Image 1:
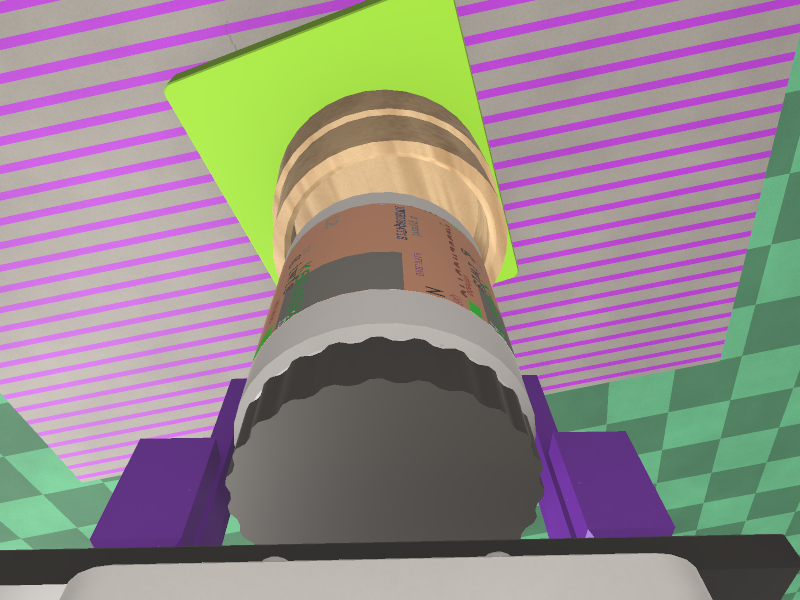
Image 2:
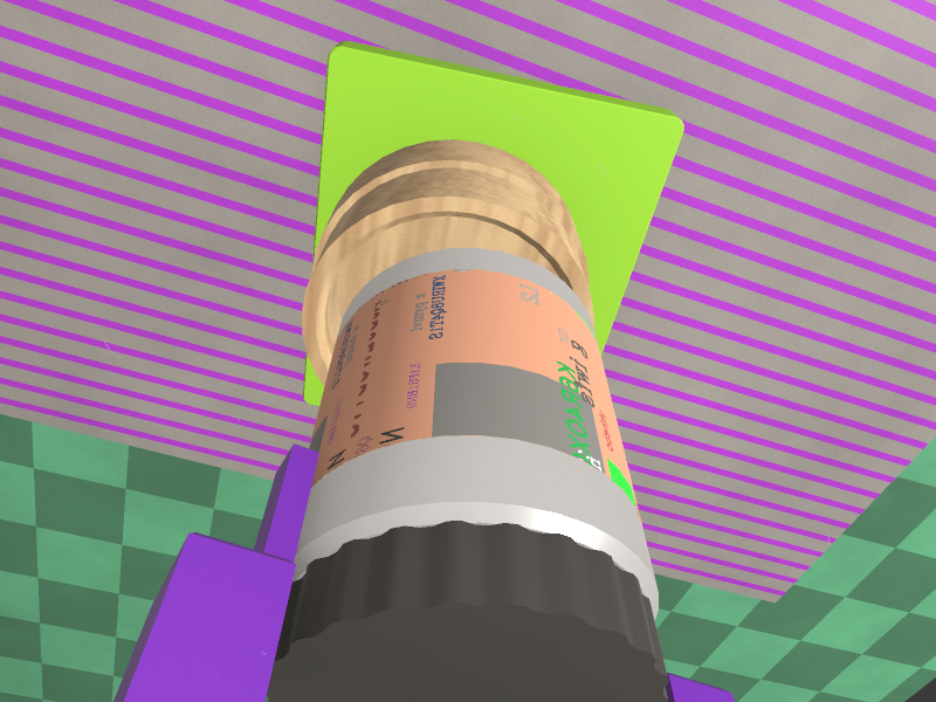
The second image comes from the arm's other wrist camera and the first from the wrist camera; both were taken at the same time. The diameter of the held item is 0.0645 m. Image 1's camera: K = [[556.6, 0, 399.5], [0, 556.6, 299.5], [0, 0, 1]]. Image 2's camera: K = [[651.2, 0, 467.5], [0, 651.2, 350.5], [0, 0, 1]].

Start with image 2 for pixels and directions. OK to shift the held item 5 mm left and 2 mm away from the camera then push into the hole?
No. Swing the held item's rear end 6.7 degrees towards the camera, pivoting on its leading end. Then make that move, and guide it straight in.
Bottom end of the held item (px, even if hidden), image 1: [384, 285]
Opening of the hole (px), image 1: [391, 253]
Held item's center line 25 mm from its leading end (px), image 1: [384, 328]
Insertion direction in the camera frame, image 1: [-0.09, -0.60, 0.79]
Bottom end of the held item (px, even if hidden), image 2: [466, 354]
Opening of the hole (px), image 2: [448, 337]
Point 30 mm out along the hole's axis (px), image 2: [444, 405]
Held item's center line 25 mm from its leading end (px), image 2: [466, 426]
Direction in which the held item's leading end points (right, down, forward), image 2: [0.00, -0.64, 0.77]
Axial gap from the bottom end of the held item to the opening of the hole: 12 mm
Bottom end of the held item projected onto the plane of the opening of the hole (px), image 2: [466, 330]
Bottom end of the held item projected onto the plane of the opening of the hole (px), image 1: [382, 264]
